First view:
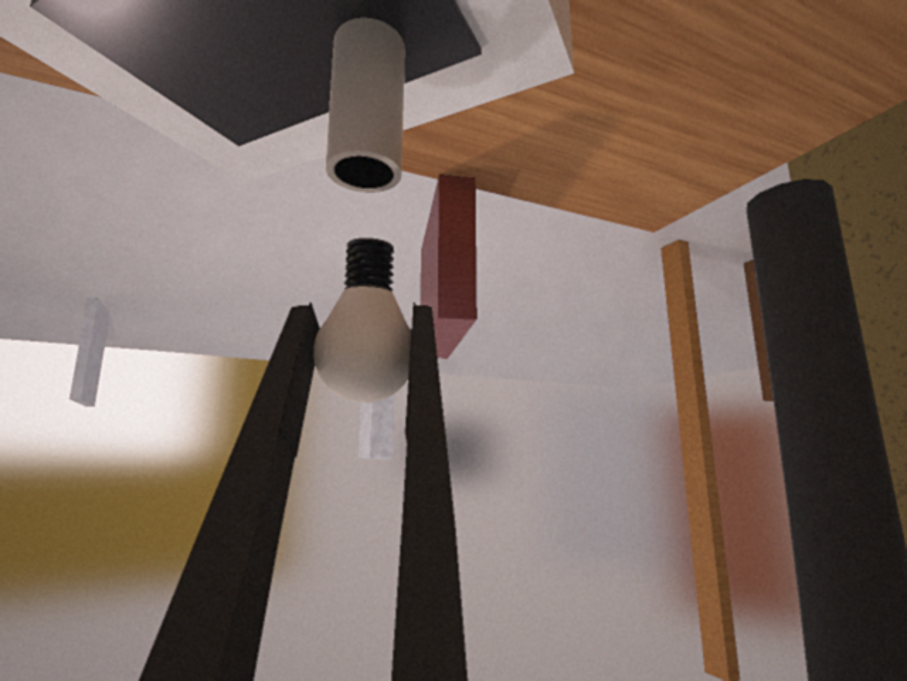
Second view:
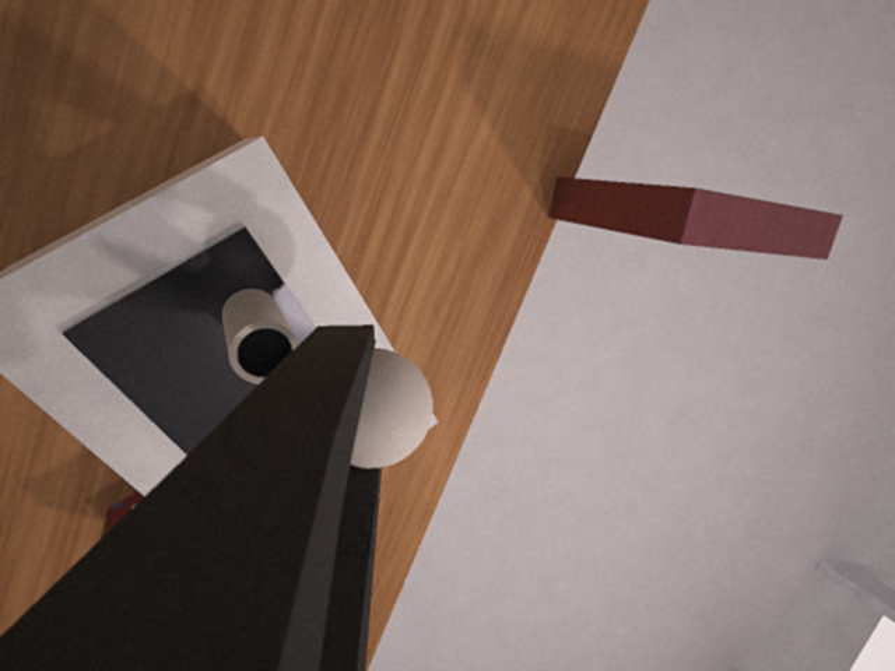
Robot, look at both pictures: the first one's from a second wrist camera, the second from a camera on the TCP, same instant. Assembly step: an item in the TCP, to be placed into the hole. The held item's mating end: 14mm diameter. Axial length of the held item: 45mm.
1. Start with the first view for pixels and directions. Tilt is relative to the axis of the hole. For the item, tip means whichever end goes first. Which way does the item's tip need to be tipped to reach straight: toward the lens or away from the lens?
Away from the lens, by 5°.
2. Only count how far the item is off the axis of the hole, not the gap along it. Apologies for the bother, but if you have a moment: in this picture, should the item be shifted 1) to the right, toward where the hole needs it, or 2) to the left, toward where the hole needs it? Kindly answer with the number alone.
2
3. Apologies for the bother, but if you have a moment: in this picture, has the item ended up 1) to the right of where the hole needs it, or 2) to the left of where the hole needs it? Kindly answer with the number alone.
1
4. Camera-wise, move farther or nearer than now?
Nearer
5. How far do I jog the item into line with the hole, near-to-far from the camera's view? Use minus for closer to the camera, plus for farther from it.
-16 mm
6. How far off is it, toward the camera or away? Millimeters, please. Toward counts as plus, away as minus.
-16 mm
